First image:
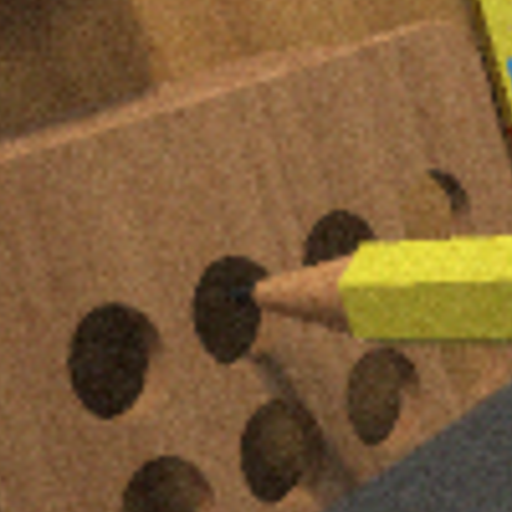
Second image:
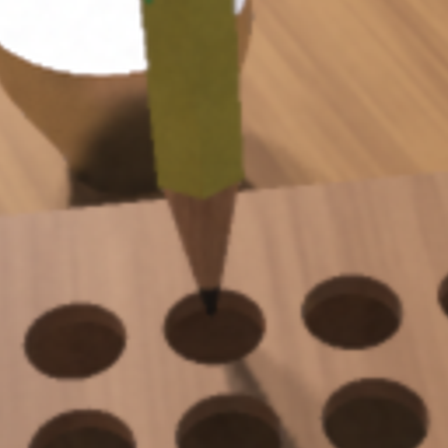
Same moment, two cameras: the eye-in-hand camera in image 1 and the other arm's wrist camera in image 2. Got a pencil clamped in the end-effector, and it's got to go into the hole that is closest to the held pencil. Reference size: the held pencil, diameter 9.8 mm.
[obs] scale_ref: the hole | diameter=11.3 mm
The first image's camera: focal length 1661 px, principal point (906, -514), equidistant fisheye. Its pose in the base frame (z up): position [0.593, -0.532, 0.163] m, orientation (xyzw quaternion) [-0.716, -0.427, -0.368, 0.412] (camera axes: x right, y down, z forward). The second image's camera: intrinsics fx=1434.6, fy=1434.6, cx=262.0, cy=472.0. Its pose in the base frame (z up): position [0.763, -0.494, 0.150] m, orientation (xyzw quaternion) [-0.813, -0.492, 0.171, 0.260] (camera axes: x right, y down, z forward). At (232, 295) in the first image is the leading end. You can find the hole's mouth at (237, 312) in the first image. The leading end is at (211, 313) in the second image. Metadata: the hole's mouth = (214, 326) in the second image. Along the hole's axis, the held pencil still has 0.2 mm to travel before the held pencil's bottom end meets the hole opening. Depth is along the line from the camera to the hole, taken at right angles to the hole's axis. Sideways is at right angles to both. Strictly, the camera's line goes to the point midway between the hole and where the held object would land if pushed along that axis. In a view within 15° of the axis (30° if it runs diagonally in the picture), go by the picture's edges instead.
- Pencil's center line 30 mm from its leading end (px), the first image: (454, 293)
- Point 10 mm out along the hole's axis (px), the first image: (306, 316)
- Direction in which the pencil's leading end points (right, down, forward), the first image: [-0.87, 0.31, 0.39]
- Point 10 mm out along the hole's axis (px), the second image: (209, 261)
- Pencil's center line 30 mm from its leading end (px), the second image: (193, 88)
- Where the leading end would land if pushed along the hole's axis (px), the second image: (211, 314)
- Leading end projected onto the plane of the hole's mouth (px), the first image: (231, 295)
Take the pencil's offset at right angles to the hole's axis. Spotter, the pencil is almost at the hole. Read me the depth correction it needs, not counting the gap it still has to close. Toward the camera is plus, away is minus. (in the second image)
+1.8 mm
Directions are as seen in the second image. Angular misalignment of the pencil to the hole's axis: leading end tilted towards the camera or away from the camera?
Towards
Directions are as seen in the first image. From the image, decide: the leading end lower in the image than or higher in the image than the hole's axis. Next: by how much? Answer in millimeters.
Higher, 1.6 mm
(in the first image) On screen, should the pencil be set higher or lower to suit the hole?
lower
